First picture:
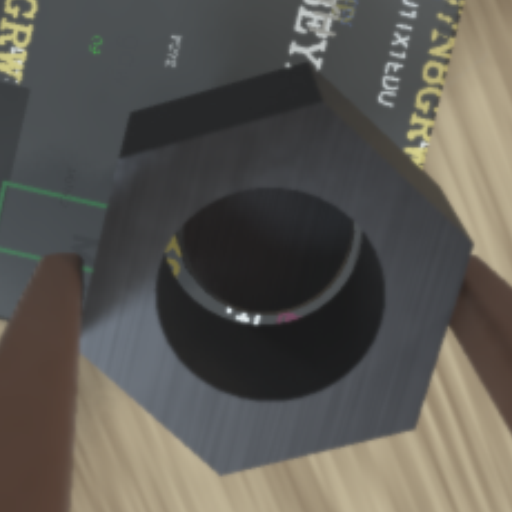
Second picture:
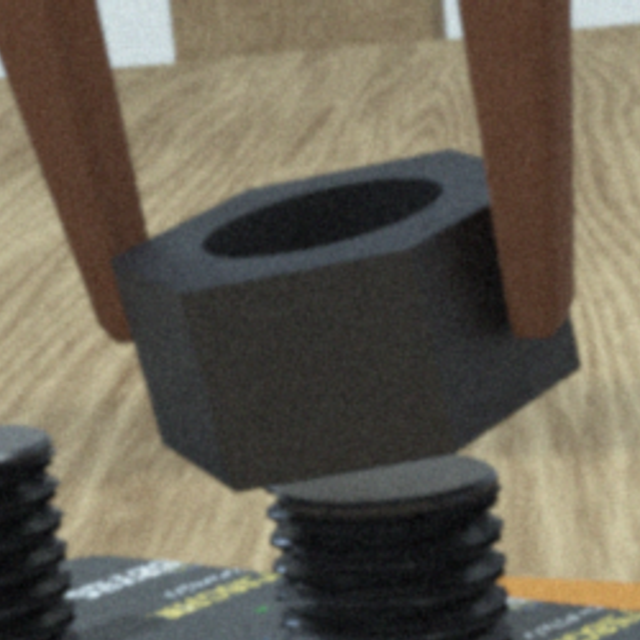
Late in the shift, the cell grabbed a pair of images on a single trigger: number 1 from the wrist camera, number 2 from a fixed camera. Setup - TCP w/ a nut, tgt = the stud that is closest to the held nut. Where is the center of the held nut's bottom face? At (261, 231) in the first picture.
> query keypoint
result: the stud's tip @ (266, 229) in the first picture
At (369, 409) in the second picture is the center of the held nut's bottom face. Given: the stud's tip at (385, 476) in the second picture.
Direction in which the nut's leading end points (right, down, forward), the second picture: [0.22, 0.89, 0.40]
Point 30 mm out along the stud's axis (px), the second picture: (351, 119)
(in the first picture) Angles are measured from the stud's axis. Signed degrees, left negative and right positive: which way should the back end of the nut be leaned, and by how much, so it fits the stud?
+4°
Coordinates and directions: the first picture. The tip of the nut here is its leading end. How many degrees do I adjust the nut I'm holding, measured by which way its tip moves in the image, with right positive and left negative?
-4°
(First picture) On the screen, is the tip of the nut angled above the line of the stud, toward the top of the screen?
Yes
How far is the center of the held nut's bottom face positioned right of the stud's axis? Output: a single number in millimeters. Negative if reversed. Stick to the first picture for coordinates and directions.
-1
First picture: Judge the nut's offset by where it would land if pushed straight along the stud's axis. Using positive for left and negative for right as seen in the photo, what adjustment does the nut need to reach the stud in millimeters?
-1 mm
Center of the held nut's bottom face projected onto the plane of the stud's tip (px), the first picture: (255, 222)
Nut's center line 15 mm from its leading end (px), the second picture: (327, 240)
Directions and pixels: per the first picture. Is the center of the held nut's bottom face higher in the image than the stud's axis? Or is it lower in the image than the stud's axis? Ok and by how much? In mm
Higher, 1 mm
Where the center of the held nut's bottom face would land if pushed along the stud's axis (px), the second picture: (376, 474)
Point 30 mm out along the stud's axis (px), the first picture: (311, 293)
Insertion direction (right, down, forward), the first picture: [0.00, -0.08, 1.00]
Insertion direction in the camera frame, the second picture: [0.08, 0.95, 0.29]
